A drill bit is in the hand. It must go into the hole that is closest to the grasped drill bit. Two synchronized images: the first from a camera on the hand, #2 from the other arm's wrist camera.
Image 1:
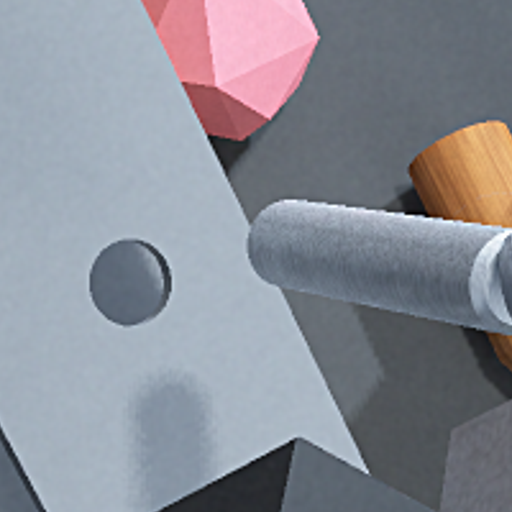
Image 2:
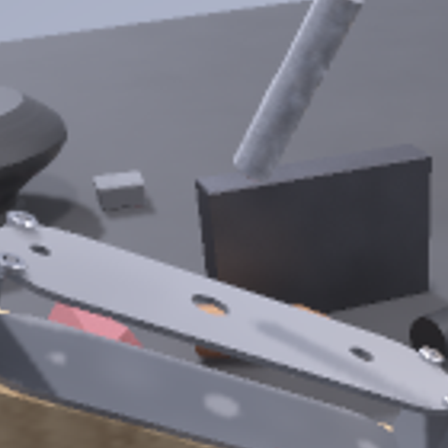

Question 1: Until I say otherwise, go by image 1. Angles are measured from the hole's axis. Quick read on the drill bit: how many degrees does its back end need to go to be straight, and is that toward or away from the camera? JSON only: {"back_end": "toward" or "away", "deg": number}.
{"back_end": "away", "deg": 6}

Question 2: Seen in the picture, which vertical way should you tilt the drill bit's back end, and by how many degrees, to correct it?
Up, 8°

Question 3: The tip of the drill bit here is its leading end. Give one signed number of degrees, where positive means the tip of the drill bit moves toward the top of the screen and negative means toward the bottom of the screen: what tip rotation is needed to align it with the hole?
-8

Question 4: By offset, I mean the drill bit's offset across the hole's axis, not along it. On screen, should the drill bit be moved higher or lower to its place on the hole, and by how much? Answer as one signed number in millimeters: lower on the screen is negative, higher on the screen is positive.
-2.3 mm

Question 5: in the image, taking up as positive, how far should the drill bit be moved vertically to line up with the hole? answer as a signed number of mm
-2.3 mm
